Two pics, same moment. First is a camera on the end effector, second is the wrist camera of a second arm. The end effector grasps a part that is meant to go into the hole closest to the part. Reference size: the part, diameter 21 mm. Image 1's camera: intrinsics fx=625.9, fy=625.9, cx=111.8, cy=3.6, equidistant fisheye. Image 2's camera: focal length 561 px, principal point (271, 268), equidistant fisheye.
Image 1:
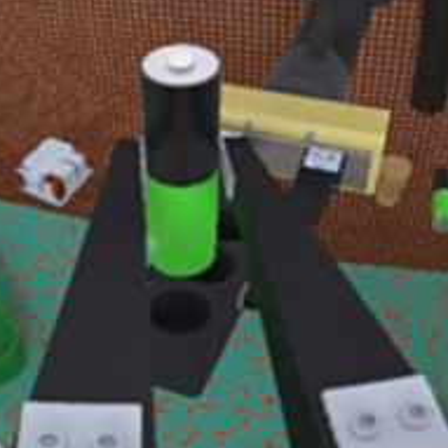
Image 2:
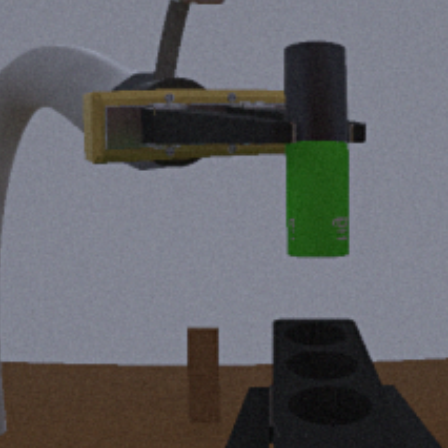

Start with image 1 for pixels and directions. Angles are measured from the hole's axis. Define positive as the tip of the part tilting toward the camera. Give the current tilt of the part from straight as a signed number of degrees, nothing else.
-6
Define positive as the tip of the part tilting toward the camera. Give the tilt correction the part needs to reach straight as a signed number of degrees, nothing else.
6
